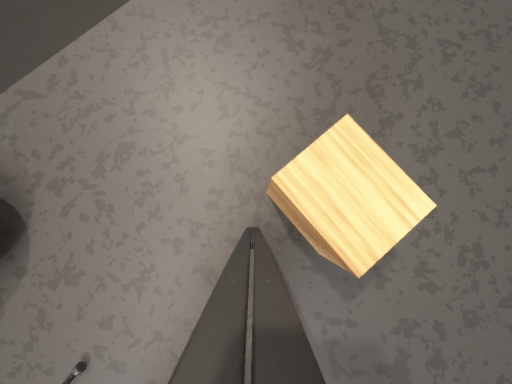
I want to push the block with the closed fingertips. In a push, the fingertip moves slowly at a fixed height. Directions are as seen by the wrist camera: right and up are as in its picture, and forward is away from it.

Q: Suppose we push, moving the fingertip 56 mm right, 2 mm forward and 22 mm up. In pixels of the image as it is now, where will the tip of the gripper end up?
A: (333, 196)

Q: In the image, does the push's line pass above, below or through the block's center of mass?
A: Through it

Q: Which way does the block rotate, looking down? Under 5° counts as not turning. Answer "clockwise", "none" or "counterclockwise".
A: none

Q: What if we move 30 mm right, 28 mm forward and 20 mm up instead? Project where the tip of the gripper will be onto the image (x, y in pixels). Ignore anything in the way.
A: (289, 199)
